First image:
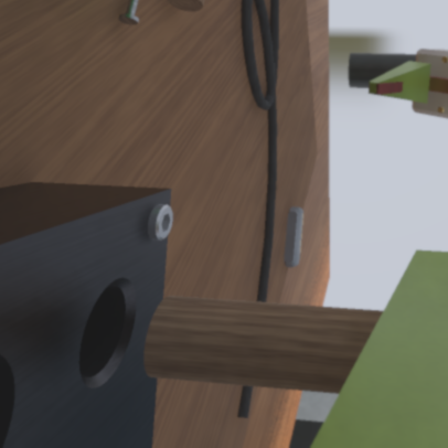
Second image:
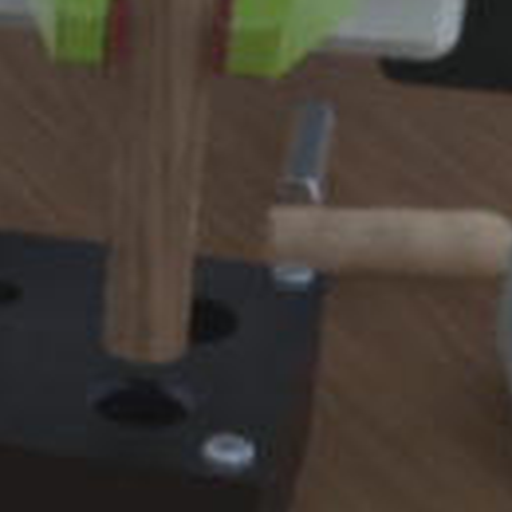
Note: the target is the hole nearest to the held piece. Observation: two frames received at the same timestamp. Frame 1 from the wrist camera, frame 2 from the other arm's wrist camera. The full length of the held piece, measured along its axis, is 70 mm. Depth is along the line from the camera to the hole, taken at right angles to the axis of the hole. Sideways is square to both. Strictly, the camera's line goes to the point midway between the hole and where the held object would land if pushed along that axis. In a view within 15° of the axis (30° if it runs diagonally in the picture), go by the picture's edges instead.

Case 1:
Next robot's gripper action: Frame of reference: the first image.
It's lined up and straight, so guide it straight in.

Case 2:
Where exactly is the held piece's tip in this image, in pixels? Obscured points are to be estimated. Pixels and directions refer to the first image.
[162, 335]

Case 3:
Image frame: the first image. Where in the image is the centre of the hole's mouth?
[110, 330]

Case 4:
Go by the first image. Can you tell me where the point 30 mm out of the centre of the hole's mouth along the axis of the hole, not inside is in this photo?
[289, 344]

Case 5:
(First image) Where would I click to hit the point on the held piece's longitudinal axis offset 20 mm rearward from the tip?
[282, 344]

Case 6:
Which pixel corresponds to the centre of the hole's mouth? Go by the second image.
[141, 401]

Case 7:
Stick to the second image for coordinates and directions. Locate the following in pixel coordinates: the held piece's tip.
[144, 344]

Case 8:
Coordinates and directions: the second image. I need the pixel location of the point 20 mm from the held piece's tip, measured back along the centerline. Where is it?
[154, 210]

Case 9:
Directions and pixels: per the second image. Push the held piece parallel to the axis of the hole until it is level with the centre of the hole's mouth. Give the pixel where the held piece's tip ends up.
[140, 401]

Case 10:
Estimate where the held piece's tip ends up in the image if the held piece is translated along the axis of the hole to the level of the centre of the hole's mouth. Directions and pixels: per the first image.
[110, 330]
